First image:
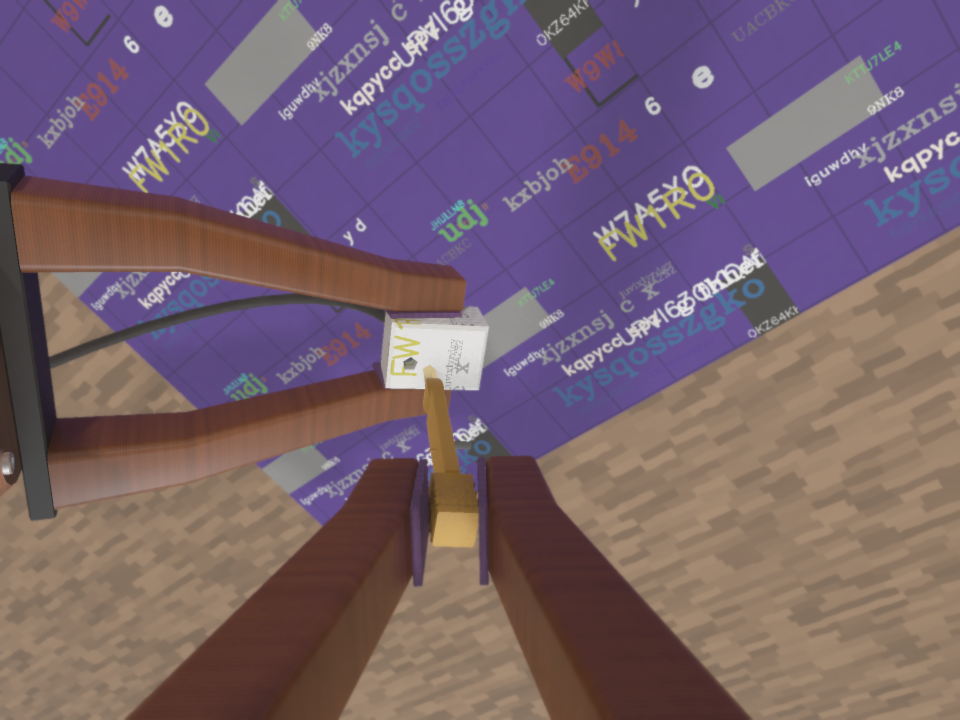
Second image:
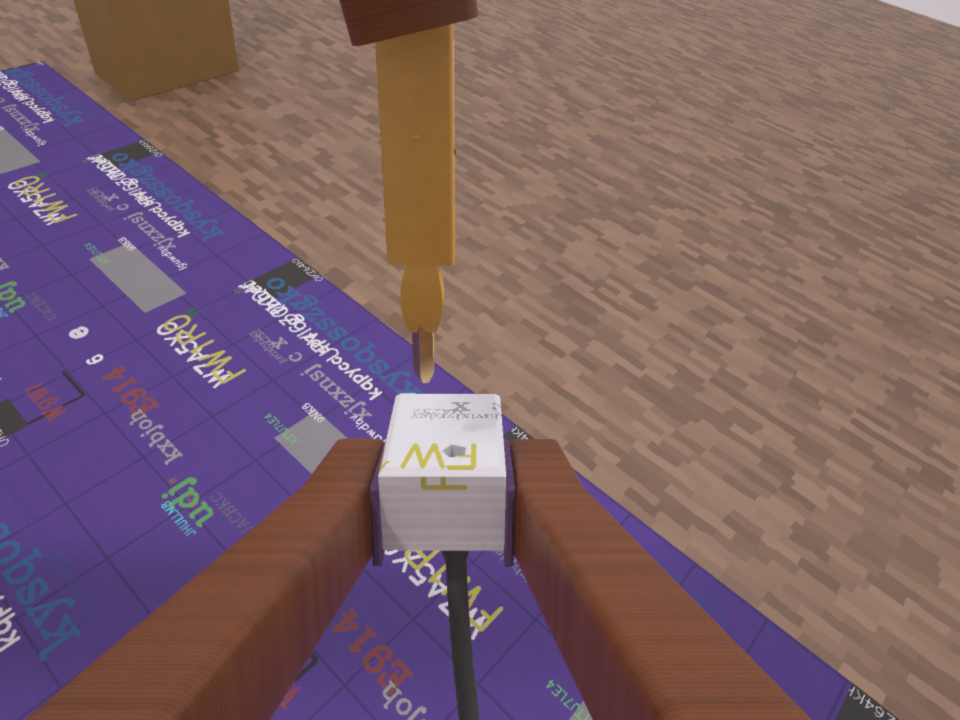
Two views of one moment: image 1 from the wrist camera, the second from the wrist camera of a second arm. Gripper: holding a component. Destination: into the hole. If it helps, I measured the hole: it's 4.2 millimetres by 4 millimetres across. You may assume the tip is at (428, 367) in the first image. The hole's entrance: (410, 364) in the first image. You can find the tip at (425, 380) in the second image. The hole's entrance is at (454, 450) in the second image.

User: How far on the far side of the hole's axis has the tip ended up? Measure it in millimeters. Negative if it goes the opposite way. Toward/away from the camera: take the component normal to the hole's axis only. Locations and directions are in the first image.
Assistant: -3.4
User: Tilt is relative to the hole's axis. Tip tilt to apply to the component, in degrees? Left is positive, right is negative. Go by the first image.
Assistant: +4.2°
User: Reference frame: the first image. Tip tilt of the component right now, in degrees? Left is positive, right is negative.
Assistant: -4.2°
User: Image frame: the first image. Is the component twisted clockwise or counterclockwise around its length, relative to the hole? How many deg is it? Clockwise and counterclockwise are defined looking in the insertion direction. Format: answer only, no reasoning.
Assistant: 1.0° clockwise
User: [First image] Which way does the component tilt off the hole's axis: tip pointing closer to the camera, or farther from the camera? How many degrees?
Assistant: 1.4° farther
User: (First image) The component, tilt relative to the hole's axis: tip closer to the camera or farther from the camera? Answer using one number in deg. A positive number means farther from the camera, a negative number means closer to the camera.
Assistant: +1.4
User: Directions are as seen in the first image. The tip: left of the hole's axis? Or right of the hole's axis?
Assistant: Right
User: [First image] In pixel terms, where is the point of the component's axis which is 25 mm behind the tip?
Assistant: (436, 416)
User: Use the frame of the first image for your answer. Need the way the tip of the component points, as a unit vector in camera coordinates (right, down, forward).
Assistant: [-0.14, -0.43, 0.89]
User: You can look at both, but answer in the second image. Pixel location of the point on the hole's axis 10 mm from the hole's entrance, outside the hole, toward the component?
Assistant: (454, 397)
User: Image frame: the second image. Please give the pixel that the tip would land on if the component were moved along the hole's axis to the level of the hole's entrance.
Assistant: (426, 441)
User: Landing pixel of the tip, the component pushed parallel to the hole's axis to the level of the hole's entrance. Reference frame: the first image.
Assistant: (422, 349)
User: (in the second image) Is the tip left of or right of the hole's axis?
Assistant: Left
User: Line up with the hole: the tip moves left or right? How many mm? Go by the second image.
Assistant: 4.7 mm right
